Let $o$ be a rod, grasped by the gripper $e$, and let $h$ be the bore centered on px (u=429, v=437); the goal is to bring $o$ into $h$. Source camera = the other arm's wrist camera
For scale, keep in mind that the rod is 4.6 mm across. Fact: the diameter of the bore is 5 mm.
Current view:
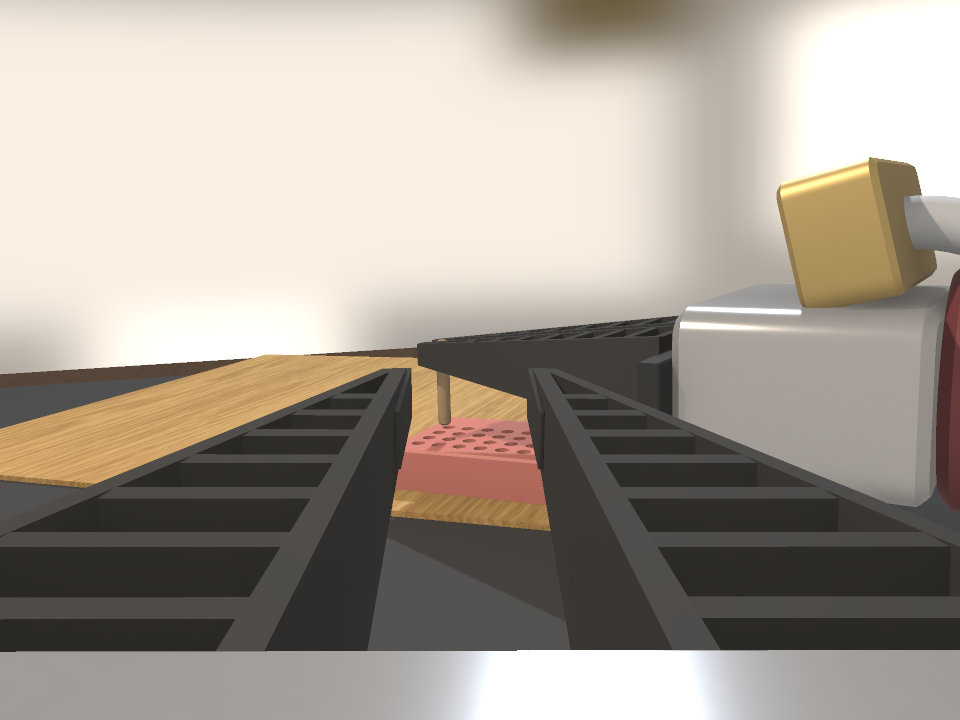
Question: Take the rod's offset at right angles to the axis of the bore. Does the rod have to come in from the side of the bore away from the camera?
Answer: No
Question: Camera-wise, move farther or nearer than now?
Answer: Farther
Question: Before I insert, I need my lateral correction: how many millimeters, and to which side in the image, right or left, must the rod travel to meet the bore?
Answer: 6 mm, left
